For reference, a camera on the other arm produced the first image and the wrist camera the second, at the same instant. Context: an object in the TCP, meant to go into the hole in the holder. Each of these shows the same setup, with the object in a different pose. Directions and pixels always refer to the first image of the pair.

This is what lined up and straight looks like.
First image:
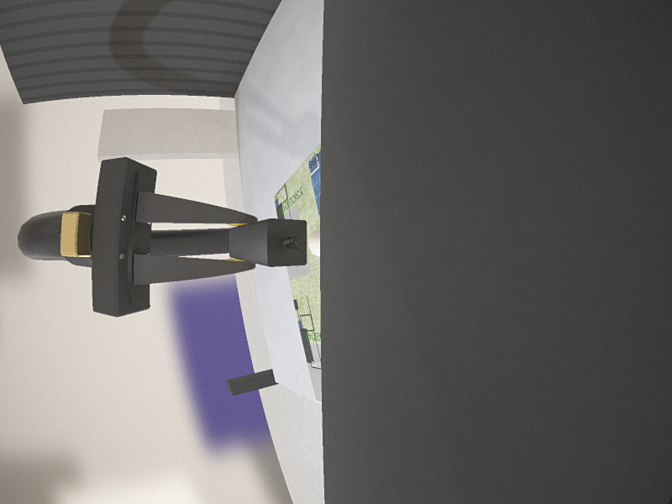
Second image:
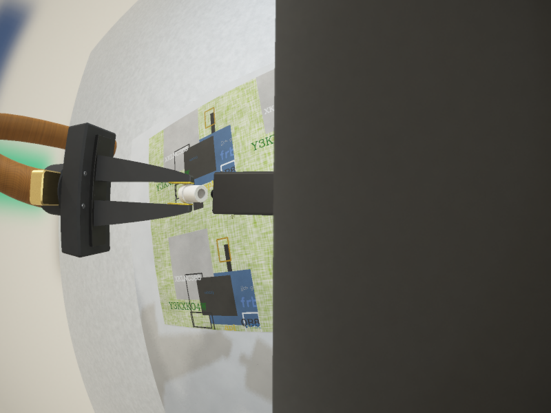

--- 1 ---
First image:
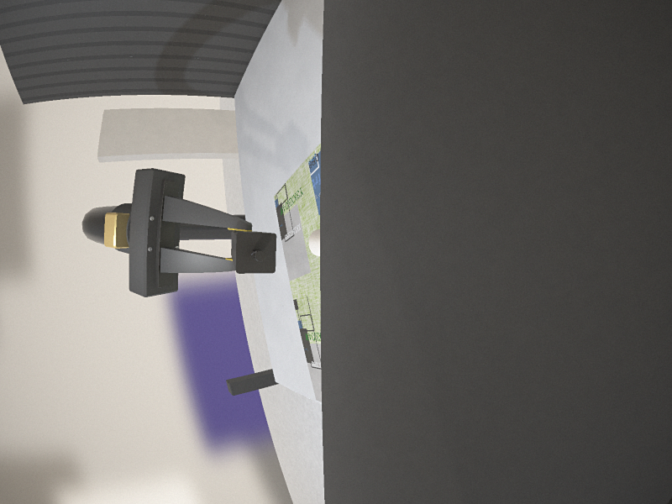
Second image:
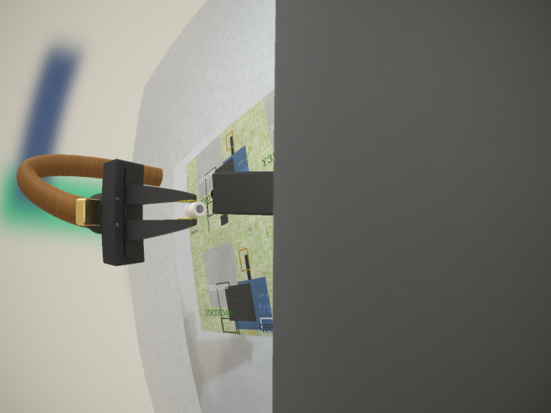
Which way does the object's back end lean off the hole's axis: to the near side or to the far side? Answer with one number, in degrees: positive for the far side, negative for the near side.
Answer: 16
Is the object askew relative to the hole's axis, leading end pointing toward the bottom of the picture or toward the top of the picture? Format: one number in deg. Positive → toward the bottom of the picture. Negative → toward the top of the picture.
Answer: 6
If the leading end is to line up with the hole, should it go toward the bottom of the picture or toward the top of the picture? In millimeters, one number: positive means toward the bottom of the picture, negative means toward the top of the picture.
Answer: -10
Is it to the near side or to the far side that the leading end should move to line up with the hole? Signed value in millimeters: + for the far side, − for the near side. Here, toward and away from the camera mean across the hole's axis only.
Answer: 9
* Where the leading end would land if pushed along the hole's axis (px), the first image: [305, 259]

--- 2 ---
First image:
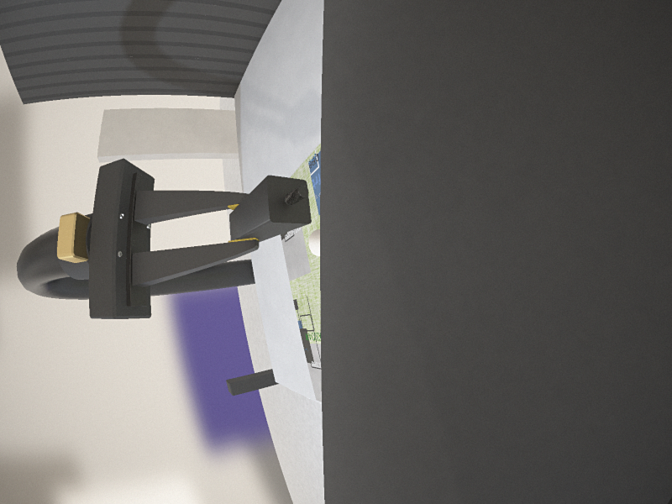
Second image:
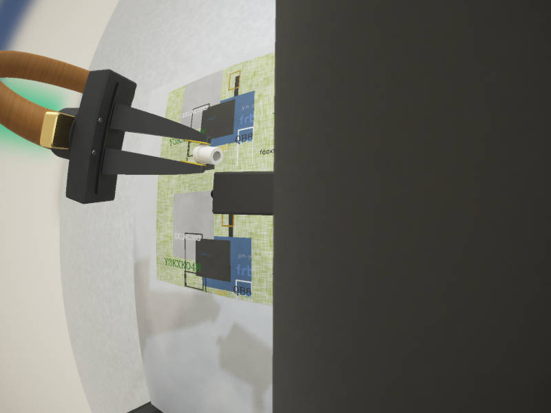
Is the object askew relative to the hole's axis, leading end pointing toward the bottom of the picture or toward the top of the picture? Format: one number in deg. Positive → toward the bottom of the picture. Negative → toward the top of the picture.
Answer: -12
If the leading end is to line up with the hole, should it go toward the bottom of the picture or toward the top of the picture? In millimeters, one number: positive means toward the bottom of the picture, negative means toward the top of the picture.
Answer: 31
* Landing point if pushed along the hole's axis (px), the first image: [313, 188]

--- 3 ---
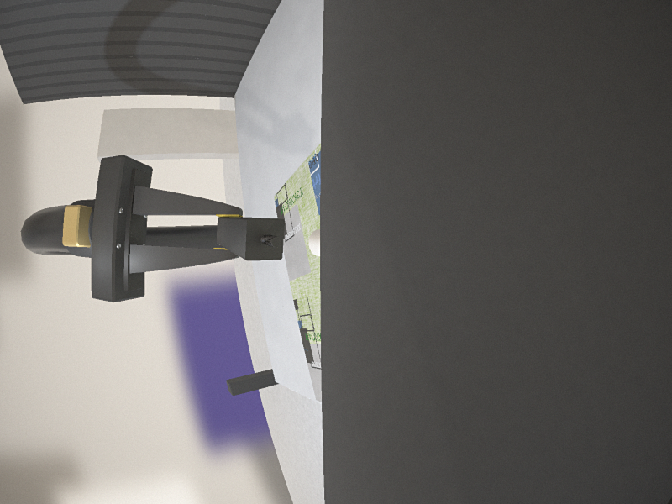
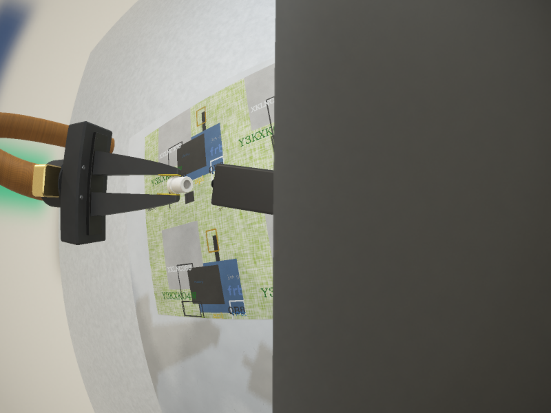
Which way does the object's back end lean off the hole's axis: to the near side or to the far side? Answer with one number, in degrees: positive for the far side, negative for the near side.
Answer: 0
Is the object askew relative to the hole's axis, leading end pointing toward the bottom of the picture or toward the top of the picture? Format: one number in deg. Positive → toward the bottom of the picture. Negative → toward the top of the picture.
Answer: 7
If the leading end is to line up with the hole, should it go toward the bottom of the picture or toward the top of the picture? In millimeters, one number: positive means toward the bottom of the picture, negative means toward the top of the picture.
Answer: 0
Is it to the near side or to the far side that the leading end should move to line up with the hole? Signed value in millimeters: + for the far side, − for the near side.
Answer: 3
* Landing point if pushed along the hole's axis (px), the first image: [314, 241]

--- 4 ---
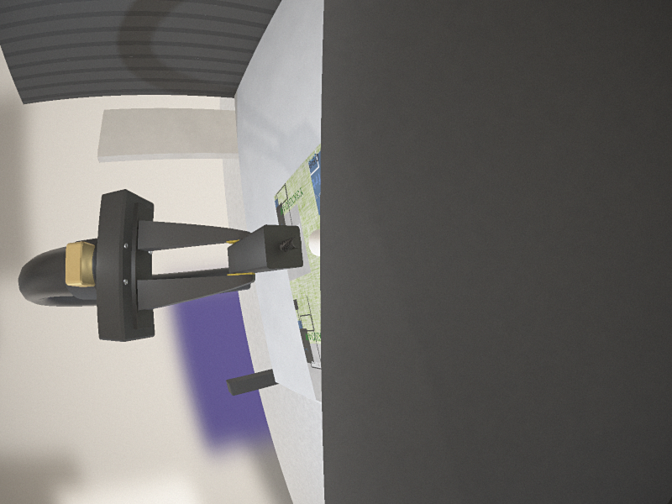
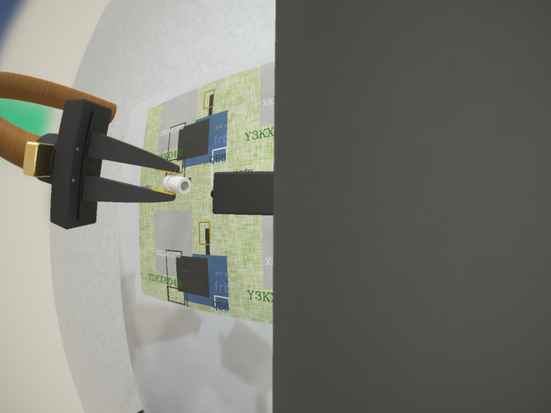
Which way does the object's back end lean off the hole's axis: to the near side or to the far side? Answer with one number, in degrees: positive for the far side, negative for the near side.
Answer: -2
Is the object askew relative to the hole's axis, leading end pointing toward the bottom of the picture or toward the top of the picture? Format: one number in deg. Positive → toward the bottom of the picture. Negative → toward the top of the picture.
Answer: -10
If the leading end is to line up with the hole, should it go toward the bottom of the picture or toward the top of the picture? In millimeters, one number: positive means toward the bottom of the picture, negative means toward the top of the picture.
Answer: 0
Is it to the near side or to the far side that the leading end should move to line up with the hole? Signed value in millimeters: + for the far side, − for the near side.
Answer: -7
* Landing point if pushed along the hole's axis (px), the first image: [328, 242]
